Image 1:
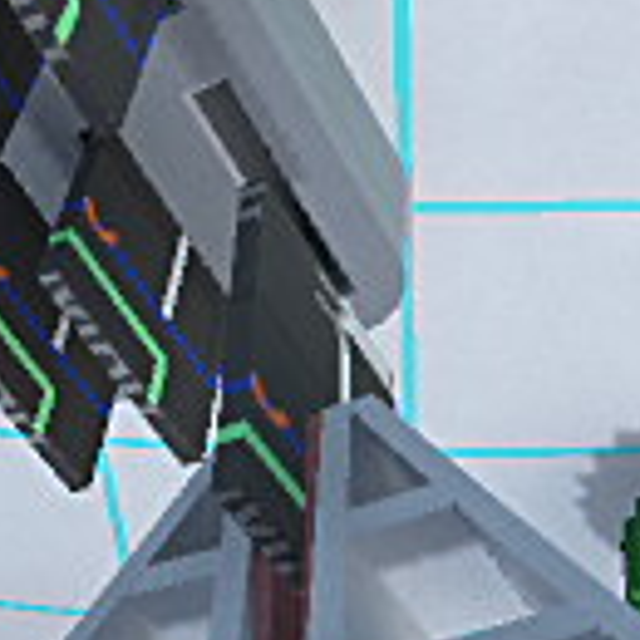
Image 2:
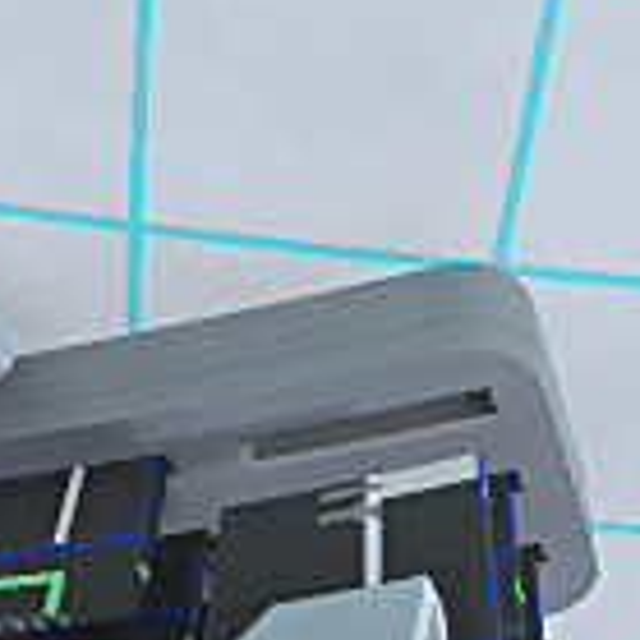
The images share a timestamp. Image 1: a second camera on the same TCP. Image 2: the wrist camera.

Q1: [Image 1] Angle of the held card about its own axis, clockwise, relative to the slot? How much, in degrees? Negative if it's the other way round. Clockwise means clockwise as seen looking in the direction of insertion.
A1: 0
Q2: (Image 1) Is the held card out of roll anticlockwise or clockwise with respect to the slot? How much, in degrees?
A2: 0 degrees
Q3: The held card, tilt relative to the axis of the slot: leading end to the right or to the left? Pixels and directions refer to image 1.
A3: left
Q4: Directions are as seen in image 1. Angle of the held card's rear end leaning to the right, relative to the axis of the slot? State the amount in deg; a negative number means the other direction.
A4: 4
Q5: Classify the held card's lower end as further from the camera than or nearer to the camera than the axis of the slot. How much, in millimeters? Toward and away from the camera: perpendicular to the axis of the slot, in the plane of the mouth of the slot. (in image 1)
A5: nearer, 2.5 mm
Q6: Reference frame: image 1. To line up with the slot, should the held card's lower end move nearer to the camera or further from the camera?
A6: further
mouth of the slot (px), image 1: (272, 197)
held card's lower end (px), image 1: (320, 283)
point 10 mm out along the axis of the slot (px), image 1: (260, 267)
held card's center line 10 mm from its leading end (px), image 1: (319, 367)
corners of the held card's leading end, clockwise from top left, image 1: (240, 183), (264, 174), (393, 371), (371, 379)
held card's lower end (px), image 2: (352, 489)
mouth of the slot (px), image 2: (365, 431)
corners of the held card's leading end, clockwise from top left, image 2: (221, 506), (480, 450), (486, 468), (229, 522)
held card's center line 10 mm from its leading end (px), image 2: (349, 567)
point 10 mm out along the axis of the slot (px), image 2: (363, 502)
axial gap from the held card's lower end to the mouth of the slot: 13.7 mm
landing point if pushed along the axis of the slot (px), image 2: (356, 388)
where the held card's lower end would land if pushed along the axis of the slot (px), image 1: (332, 184)
